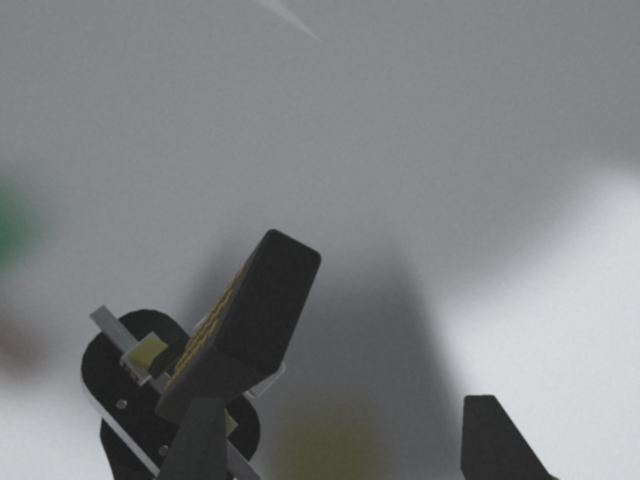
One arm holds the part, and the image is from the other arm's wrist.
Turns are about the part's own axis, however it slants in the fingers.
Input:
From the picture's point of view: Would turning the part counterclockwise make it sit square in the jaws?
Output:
no
